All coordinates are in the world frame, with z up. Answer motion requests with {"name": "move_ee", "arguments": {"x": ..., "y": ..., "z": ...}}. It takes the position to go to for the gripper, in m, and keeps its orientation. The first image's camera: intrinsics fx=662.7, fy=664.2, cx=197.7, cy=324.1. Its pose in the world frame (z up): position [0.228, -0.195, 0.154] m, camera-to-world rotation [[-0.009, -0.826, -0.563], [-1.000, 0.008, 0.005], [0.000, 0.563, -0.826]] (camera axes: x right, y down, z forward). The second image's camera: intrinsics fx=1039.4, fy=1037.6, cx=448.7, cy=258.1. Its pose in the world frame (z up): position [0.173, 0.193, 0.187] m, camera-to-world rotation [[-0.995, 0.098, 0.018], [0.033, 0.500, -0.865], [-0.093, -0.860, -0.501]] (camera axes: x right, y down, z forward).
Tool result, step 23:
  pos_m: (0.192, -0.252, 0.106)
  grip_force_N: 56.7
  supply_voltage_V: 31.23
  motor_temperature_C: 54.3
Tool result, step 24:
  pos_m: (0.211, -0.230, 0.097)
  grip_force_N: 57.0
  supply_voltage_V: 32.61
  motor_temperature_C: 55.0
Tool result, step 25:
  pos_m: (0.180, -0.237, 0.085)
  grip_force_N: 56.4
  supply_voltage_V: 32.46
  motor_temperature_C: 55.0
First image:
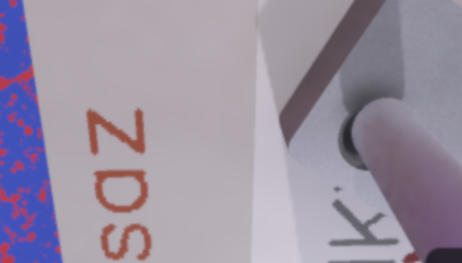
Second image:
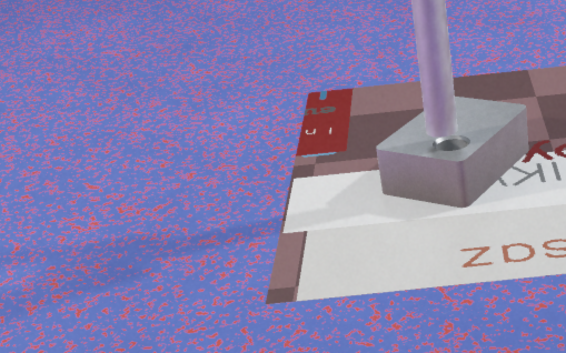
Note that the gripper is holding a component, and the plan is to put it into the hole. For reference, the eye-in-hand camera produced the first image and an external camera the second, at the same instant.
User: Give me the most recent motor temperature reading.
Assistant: 55.0 C
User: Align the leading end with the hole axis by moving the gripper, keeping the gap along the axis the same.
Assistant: {"name": "move_ee", "arguments": {"x": 0.176, "y": -0.237, "z": 0.085}}
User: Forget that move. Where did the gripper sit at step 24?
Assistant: (0.211, -0.230, 0.097)
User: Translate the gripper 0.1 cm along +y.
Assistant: {"name": "move_ee", "arguments": {"x": 0.180, "y": -0.236, "z": 0.085}}
